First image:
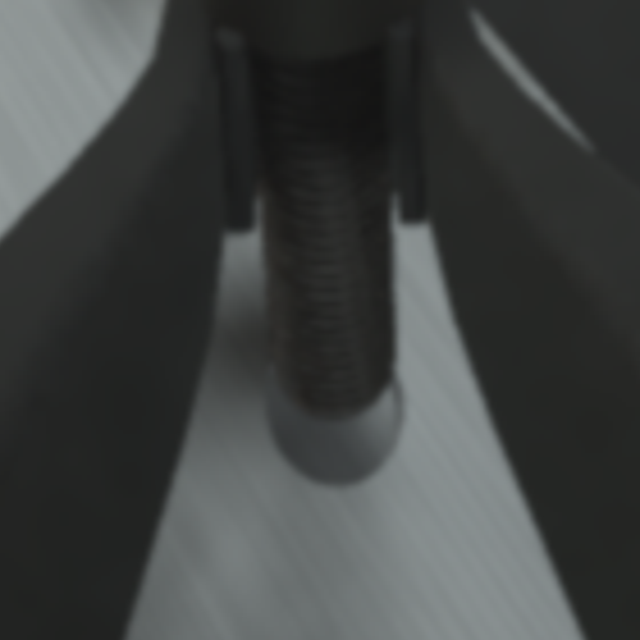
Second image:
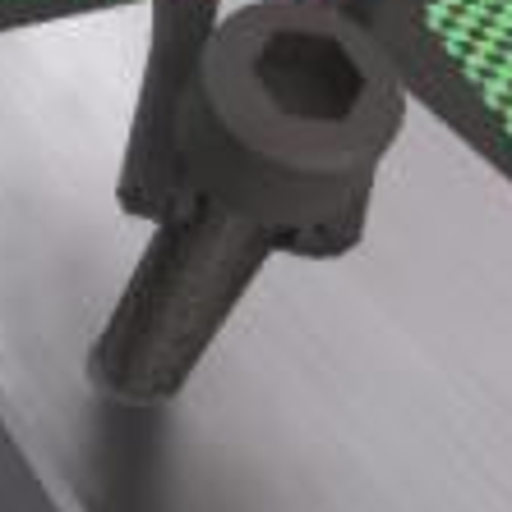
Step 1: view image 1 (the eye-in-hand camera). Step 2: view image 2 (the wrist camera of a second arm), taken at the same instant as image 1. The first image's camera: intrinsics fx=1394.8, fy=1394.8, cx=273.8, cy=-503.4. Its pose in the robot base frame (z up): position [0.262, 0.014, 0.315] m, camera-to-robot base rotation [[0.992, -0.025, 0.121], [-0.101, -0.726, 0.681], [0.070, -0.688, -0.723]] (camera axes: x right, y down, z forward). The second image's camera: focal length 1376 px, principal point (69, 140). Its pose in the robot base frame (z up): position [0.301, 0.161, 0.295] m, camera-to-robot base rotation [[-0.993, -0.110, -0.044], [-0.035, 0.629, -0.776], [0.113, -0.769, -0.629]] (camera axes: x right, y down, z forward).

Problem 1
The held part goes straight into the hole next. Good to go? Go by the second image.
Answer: Not yet. Tilt the held part's tail end 8° left and 17° farther from the camera, pivoting on its leading end. Shift the held part 0.6 mm left and 2.7 mm farther from the camera. Then push it straight in.

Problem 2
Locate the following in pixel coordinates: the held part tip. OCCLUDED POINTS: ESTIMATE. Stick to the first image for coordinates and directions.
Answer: (334, 356)

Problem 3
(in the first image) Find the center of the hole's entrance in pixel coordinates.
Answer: (334, 402)

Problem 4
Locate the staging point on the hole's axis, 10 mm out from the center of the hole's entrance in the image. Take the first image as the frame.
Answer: (346, 377)

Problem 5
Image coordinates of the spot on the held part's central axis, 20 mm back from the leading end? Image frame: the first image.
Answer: (326, 224)

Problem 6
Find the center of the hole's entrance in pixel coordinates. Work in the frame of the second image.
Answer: (135, 367)

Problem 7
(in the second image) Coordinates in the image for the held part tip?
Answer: (141, 360)

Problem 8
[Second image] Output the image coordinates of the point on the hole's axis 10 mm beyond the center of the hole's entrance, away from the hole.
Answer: (146, 314)

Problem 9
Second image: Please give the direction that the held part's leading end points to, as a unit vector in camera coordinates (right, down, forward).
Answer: [-0.18, 0.53, 0.83]

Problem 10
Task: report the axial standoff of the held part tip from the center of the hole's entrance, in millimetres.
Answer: 4.6

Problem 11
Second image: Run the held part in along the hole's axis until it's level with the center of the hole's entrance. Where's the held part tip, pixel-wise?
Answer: (136, 383)

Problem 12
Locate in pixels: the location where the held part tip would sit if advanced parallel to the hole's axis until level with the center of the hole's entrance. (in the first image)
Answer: (329, 368)

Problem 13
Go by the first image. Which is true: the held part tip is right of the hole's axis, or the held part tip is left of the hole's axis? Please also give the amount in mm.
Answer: 0.4 mm left

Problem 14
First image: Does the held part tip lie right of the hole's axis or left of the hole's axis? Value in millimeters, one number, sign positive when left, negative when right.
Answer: 0.4
